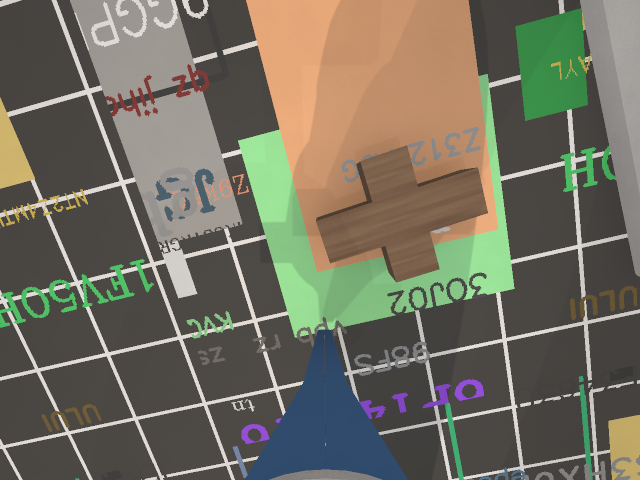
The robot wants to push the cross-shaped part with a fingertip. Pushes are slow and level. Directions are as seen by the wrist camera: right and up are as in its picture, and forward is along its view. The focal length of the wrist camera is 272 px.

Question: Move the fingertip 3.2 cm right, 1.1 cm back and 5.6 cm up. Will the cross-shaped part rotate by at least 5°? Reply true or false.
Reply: false

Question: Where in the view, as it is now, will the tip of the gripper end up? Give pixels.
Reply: (386, 231)

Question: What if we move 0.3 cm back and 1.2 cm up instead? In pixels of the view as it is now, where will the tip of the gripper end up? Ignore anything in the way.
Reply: (324, 311)
